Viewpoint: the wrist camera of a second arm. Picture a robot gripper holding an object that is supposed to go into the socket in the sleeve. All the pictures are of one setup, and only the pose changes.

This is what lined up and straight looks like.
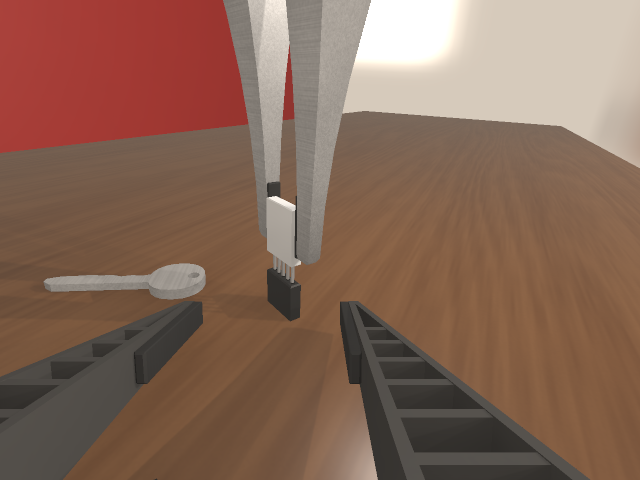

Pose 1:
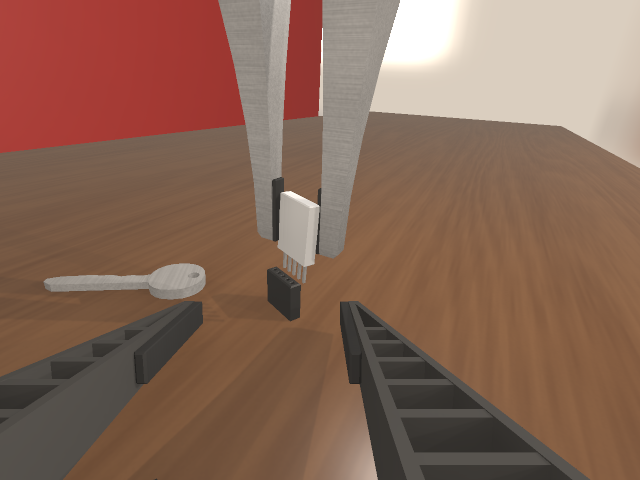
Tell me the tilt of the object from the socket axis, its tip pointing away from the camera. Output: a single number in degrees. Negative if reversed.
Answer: 1

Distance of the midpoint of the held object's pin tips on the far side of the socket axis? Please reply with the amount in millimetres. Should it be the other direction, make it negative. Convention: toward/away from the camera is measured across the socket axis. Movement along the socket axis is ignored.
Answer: -4.7

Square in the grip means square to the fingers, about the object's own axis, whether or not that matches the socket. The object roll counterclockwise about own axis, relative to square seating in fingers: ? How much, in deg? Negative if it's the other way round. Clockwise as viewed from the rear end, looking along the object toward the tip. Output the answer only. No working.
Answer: -22

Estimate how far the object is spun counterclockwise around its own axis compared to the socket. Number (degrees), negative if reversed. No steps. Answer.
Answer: 0

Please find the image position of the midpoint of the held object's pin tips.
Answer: (293, 274)

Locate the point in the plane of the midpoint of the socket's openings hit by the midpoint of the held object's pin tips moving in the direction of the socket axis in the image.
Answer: (293, 283)

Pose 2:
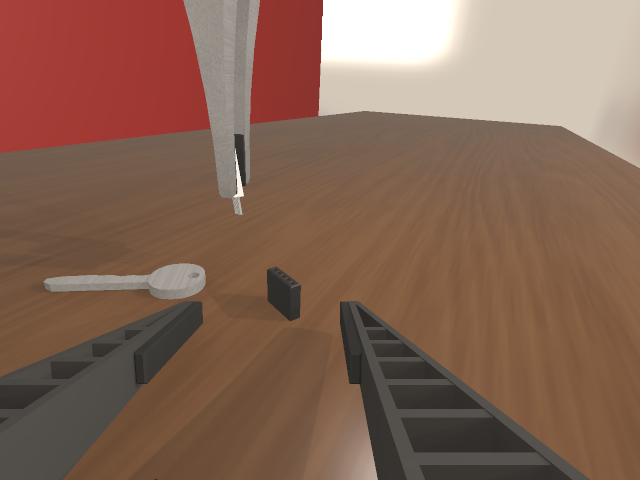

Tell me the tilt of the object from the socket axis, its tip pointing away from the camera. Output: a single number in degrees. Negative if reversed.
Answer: -15

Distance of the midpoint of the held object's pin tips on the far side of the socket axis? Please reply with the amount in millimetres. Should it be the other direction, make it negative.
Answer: 29.4

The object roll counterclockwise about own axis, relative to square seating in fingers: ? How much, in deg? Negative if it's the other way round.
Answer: 31

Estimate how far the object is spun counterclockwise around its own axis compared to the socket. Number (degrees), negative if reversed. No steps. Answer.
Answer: -14

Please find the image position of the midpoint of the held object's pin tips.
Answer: (238, 214)

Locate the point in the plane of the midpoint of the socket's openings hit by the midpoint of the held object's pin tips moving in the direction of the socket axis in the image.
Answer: (239, 239)

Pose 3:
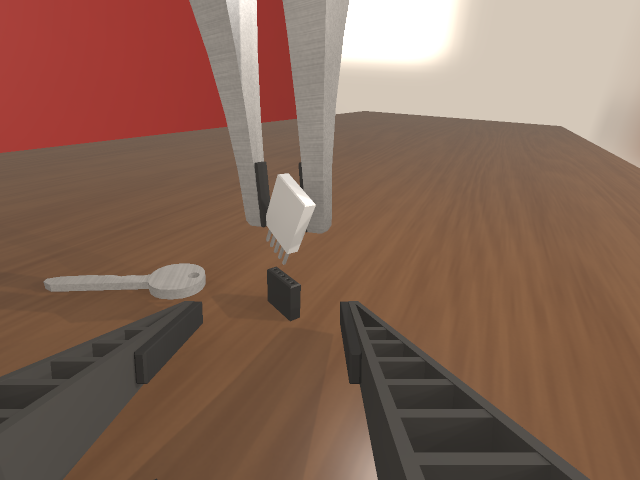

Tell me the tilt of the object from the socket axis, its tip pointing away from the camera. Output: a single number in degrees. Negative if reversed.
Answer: 19

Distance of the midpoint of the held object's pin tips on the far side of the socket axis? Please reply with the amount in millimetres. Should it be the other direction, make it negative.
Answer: -0.3

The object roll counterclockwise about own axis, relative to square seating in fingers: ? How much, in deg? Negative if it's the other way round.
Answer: -23

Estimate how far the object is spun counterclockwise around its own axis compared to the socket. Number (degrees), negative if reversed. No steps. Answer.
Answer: 1

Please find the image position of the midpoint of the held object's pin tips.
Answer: (275, 251)

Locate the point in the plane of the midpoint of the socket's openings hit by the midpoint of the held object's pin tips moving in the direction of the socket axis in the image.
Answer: (275, 276)

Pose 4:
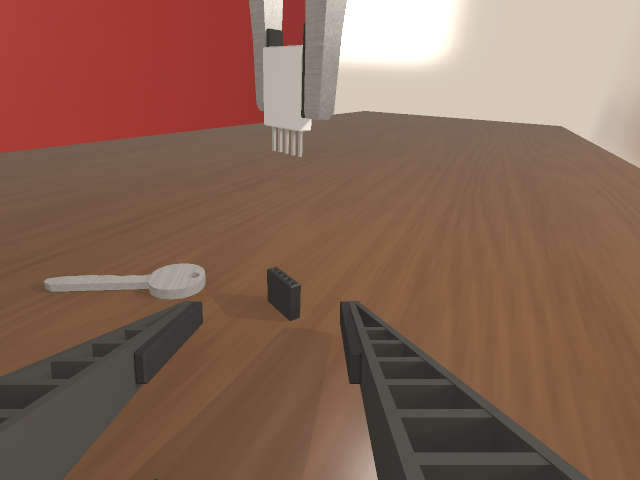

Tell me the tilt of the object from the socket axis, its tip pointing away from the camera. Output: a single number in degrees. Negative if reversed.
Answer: 0

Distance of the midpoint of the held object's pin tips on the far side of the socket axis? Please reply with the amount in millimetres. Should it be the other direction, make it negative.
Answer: -6.0

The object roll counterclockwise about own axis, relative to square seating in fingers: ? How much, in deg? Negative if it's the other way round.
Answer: 7

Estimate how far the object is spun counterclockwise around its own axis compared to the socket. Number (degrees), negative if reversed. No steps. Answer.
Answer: 7

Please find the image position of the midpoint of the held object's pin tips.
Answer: (286, 153)

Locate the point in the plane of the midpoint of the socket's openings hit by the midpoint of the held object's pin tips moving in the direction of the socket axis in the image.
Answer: (285, 285)

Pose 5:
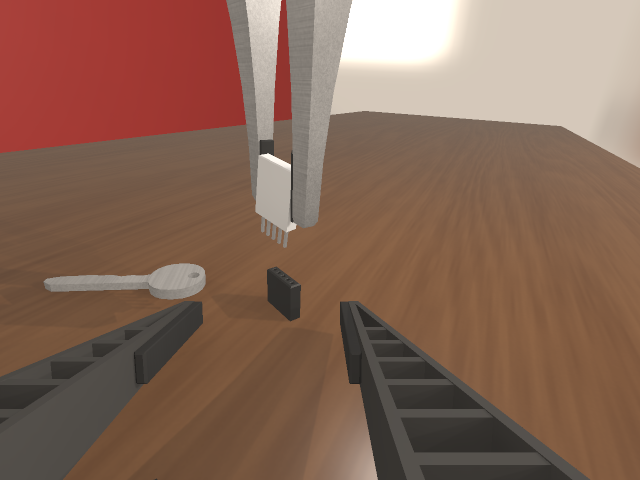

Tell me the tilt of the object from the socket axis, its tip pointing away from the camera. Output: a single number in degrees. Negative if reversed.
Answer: 9

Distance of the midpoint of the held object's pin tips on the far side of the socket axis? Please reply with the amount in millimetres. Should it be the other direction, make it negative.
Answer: -0.4

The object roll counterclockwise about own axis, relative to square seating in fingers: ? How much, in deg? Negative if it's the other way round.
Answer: 11

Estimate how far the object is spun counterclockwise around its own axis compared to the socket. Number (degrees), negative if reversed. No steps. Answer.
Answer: 10

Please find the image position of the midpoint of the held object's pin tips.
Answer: (273, 239)

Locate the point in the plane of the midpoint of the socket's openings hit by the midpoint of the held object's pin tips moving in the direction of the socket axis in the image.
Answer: (273, 276)

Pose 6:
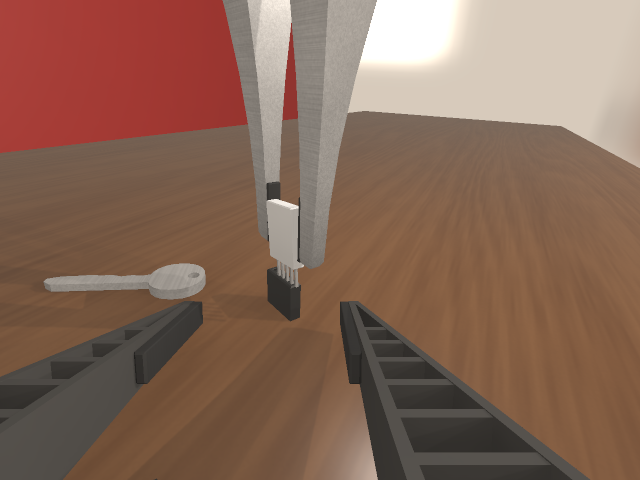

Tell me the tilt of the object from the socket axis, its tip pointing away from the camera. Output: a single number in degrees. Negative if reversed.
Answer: -5

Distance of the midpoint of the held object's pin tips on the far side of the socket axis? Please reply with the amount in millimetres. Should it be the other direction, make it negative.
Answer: -4.3

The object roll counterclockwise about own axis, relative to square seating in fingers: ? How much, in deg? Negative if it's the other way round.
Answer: -2

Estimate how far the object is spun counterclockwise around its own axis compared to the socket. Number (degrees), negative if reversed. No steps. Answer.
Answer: -2

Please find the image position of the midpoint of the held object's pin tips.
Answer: (287, 280)

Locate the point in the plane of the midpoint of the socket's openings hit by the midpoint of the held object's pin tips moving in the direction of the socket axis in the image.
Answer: (287, 282)

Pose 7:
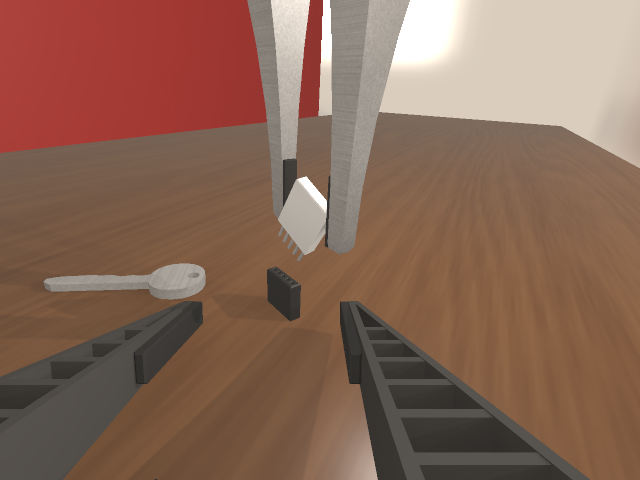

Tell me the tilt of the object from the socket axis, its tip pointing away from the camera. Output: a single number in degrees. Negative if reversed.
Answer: 29

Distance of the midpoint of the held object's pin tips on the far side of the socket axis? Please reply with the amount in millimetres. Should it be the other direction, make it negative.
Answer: 0.9

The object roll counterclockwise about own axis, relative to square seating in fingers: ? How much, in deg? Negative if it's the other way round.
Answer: 9

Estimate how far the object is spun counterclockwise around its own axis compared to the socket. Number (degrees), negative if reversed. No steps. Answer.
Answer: 8

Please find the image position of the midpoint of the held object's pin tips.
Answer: (288, 247)

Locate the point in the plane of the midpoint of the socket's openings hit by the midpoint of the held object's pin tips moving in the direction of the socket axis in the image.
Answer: (288, 274)
